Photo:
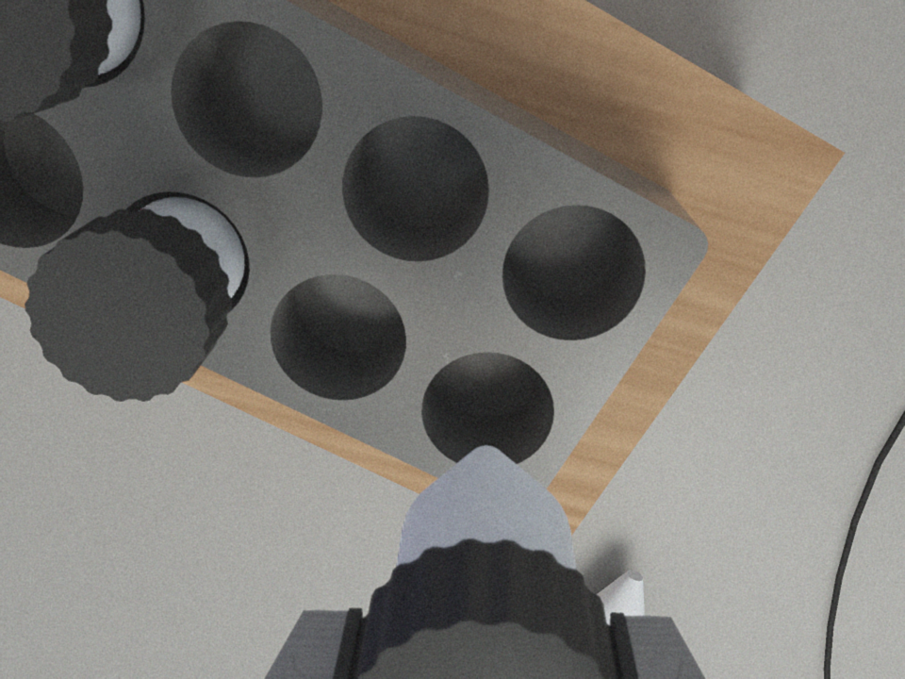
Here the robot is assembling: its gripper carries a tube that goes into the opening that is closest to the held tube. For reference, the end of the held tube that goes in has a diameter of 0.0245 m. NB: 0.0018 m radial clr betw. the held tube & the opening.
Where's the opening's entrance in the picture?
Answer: (487, 412)

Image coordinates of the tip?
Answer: (486, 461)

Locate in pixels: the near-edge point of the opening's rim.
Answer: (487, 352)

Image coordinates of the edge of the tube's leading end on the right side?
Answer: (504, 461)

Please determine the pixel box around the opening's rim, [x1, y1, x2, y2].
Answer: [421, 352, 553, 469]

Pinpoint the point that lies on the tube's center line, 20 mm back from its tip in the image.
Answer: (486, 532)

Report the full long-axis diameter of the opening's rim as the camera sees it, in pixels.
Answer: 133 px

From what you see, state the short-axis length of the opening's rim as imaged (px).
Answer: 117 px

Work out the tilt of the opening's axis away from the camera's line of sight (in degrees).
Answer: 28°

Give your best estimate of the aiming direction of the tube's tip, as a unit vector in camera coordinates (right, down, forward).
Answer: [0.04, -0.39, 0.92]

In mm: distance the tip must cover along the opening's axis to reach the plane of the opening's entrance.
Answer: 37 mm

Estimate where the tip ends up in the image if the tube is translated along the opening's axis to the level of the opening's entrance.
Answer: (486, 369)

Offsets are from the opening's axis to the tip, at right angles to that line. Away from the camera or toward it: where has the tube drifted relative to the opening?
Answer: Toward it
